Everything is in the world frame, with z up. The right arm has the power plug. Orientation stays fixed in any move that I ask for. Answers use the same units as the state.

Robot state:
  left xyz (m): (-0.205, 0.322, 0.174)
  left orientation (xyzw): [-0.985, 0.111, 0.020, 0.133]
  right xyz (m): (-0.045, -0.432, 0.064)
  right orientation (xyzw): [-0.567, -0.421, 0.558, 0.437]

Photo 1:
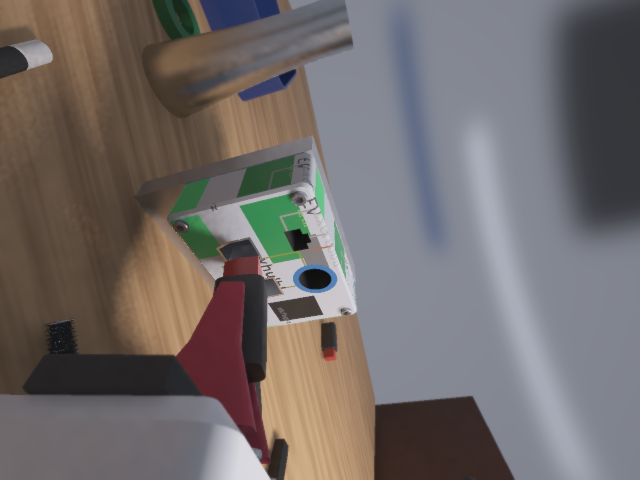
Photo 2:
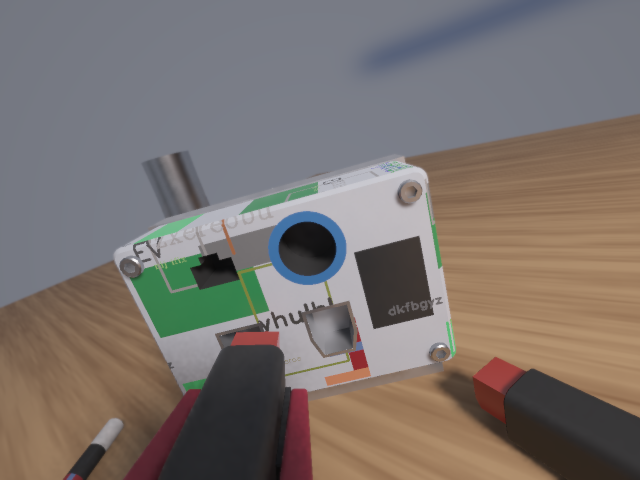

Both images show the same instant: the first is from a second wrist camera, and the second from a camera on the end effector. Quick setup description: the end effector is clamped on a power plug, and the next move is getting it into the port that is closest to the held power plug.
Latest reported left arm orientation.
[-0.985, 0.111, 0.020, 0.133]
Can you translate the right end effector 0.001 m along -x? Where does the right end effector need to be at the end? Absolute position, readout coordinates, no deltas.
(-0.046, -0.432, 0.064)
